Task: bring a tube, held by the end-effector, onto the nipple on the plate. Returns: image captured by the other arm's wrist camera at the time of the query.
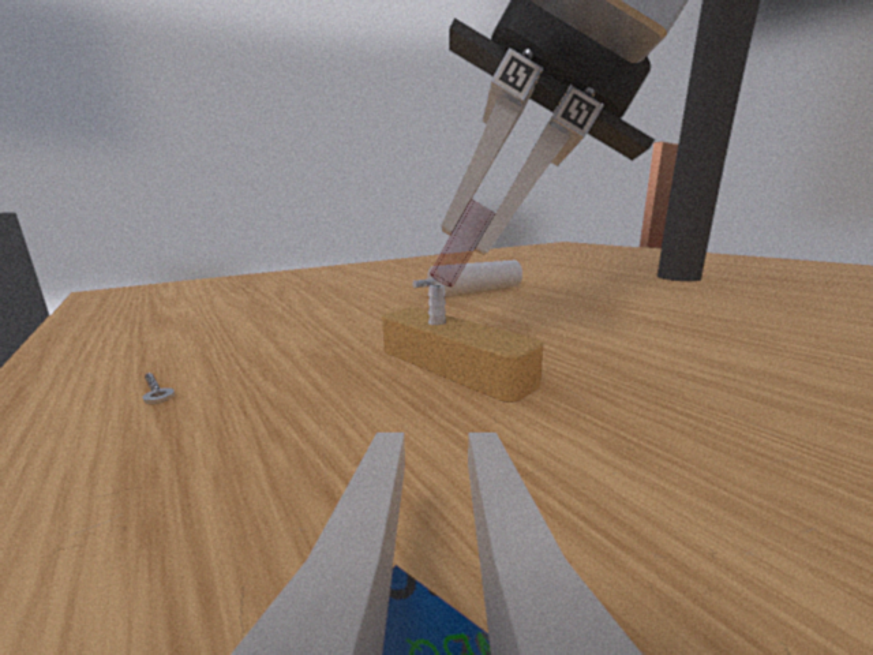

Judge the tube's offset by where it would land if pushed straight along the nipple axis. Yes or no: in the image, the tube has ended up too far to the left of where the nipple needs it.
No

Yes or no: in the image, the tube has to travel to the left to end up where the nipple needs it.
Yes

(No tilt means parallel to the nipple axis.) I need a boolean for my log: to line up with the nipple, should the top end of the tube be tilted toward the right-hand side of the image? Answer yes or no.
no
